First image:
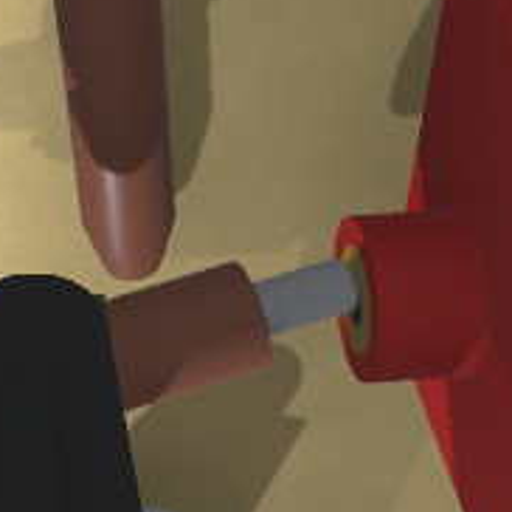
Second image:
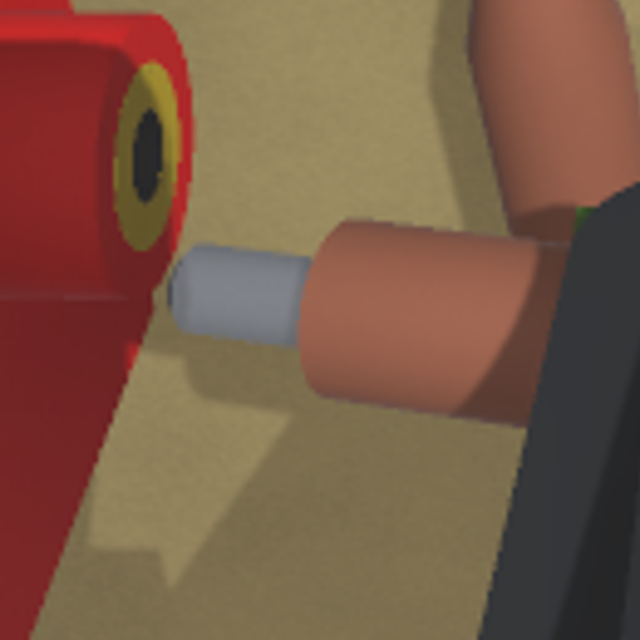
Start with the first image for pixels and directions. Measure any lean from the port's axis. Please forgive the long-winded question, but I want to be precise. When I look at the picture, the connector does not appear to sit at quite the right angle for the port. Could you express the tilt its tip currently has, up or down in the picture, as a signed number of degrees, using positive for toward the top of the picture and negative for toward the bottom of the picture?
+13°
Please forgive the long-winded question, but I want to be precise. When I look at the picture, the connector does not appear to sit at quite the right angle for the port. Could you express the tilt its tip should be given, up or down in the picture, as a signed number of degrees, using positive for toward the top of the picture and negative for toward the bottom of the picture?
-13°
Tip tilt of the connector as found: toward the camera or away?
As found, the tip is tilted 4° away from the camera.
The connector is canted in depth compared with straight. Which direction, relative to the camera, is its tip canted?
Away from the camera
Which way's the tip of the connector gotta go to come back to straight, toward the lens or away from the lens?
Toward
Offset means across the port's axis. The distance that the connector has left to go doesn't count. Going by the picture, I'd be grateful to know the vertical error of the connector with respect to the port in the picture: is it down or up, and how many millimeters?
Up, 2 mm
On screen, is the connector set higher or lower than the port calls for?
higher
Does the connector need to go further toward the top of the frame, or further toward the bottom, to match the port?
Further toward the bottom
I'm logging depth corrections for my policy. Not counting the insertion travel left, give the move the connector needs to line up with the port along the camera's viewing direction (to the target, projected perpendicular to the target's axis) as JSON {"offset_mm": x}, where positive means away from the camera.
{"offset_mm": 8}
